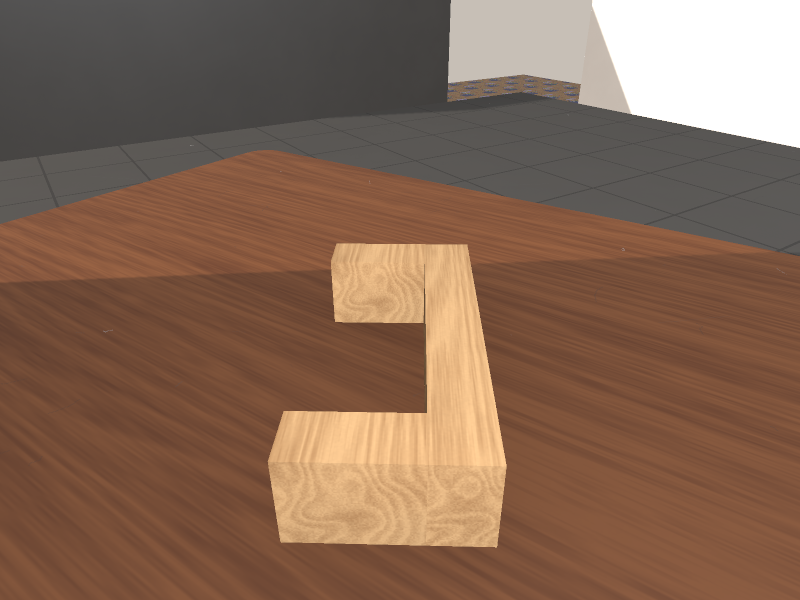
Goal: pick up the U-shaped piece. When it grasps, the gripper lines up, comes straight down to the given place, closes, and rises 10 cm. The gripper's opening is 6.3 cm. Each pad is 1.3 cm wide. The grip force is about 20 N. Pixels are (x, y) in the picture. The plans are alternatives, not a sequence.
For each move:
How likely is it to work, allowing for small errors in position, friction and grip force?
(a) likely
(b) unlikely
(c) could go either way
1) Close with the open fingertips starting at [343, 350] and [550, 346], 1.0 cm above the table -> a
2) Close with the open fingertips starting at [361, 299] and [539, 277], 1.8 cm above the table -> a
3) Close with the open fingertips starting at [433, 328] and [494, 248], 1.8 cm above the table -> b
